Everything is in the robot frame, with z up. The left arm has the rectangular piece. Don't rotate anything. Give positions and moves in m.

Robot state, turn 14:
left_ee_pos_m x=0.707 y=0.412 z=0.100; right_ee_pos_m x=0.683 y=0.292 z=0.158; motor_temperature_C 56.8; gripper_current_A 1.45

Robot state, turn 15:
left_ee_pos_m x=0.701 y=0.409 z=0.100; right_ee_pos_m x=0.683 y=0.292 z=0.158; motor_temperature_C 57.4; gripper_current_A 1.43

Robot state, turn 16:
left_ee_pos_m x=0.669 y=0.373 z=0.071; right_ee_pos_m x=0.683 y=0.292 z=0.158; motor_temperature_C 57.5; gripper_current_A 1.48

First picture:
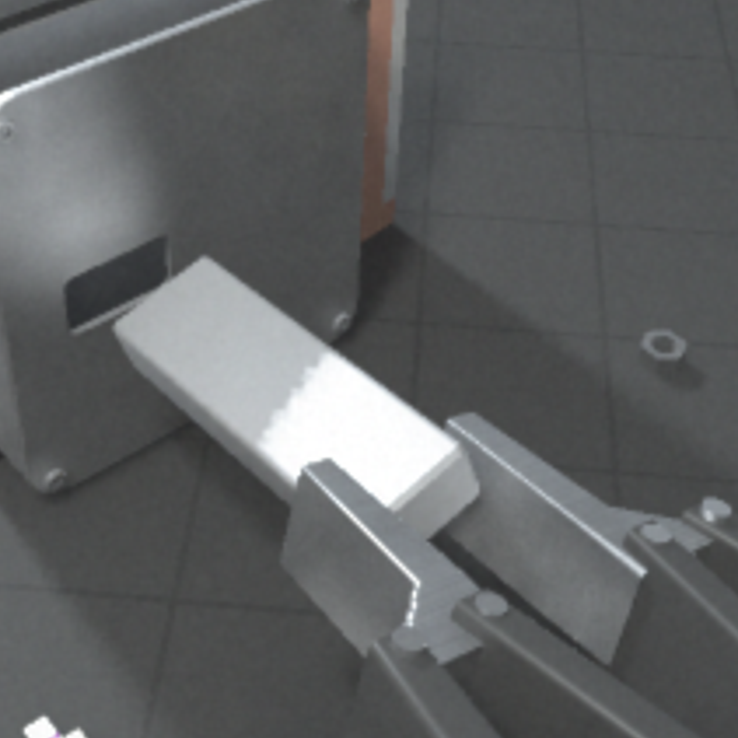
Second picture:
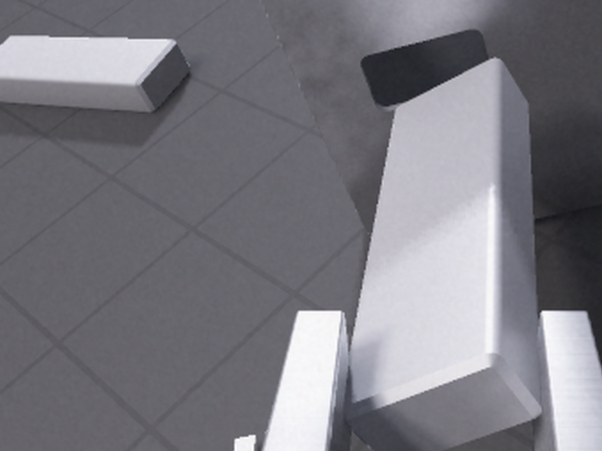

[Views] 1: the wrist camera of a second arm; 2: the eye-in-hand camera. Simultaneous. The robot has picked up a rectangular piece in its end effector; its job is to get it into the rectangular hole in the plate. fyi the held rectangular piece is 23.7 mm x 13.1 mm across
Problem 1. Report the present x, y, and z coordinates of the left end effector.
x=0.669 y=0.373 z=0.071
